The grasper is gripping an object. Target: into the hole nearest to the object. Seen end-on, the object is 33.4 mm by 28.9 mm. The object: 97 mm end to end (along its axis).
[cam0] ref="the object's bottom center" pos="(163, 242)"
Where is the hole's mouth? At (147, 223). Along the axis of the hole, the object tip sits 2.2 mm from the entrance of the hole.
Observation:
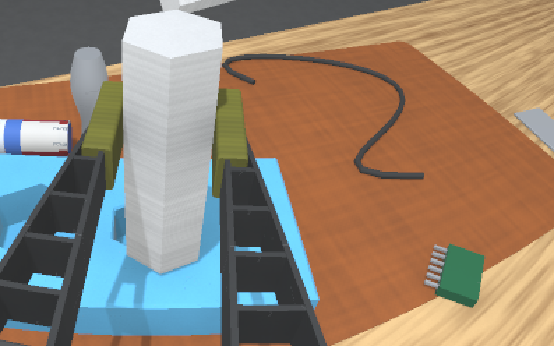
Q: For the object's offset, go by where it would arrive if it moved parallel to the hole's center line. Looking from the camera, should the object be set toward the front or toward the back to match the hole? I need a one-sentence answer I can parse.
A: It should be set toward the back.
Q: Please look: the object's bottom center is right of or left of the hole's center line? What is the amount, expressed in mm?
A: right, 7.0 mm
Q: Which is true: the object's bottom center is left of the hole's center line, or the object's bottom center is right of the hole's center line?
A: right
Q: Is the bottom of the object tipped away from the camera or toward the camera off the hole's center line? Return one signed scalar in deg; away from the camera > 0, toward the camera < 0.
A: 0.0
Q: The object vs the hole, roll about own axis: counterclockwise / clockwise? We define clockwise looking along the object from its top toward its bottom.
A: clockwise
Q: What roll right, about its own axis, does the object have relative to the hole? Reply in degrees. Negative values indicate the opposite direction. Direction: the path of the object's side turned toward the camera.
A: -5.7
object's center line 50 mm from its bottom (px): (168, 152)
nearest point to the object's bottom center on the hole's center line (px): (147, 220)
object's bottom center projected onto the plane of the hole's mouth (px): (163, 245)
